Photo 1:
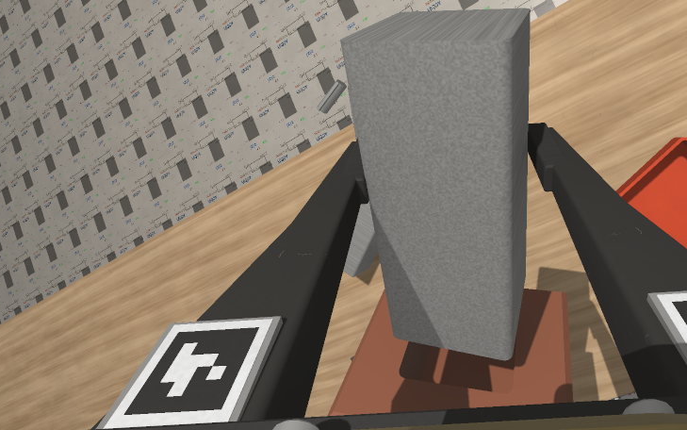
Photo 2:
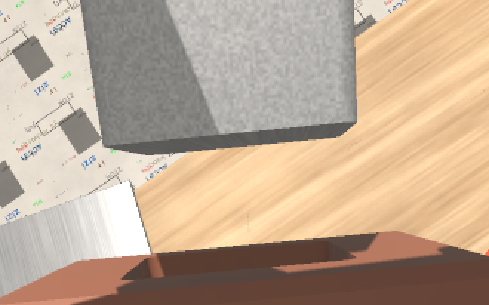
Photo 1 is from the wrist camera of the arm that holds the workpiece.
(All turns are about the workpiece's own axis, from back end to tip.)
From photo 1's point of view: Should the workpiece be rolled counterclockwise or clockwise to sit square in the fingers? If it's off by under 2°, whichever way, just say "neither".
counterclockwise

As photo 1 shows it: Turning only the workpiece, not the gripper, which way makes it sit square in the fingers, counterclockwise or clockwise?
counterclockwise

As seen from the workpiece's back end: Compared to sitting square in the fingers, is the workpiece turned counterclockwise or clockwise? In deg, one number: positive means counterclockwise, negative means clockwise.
-17

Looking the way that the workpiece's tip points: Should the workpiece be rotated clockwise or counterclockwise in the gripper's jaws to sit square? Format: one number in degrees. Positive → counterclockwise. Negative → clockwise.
17

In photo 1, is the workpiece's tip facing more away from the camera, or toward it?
away
